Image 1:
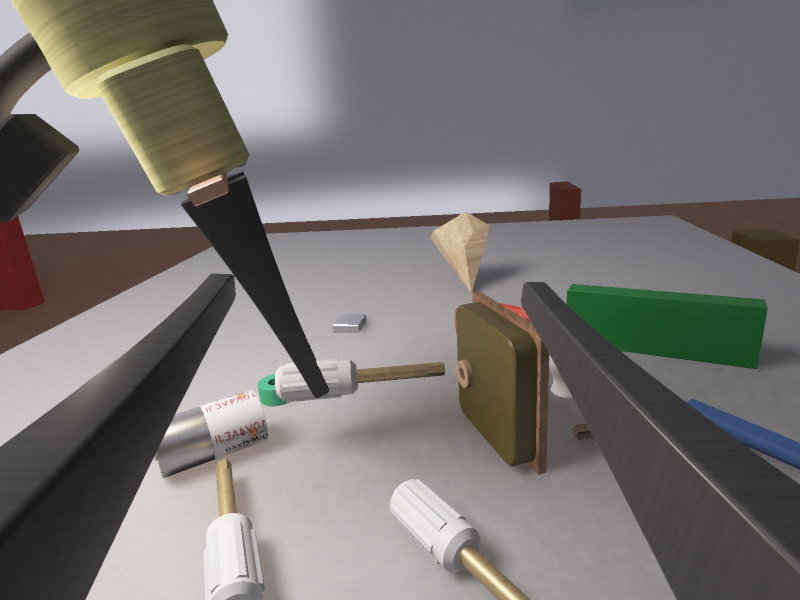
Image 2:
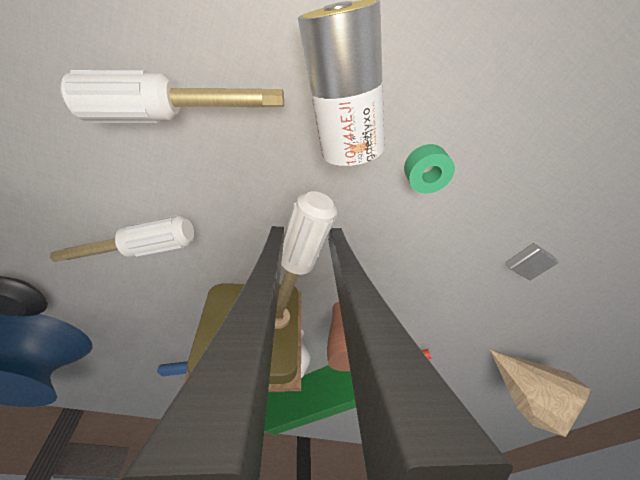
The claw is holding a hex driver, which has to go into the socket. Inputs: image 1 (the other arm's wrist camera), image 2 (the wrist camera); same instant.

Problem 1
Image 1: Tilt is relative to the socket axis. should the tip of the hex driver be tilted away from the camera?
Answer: yes

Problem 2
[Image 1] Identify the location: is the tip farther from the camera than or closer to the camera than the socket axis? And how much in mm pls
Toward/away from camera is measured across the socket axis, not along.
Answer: closer, 3.4 mm

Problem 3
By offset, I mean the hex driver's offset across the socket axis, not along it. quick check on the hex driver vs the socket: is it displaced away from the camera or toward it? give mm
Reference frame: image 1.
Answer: toward the camera, 3.4 mm
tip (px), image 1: (444, 368)
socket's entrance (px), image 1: (461, 374)
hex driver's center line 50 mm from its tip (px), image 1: (361, 375)
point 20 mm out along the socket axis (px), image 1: (431, 381)
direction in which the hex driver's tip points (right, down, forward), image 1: [0.99, -0.08, 0.07]
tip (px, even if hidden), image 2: (276, 314)
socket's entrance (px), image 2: (278, 315)
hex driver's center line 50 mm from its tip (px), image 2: (294, 266)
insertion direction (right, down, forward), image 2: [-0.07, 0.75, 0.66]
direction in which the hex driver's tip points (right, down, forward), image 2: [-0.30, 0.71, 0.63]
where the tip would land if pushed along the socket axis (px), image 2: (277, 323)
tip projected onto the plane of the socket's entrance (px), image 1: (461, 364)

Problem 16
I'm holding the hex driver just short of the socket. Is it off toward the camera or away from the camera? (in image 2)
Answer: It's off toward the camera.

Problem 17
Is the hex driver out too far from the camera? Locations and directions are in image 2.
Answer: No

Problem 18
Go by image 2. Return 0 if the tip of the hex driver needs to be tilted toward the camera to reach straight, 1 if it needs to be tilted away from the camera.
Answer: 0
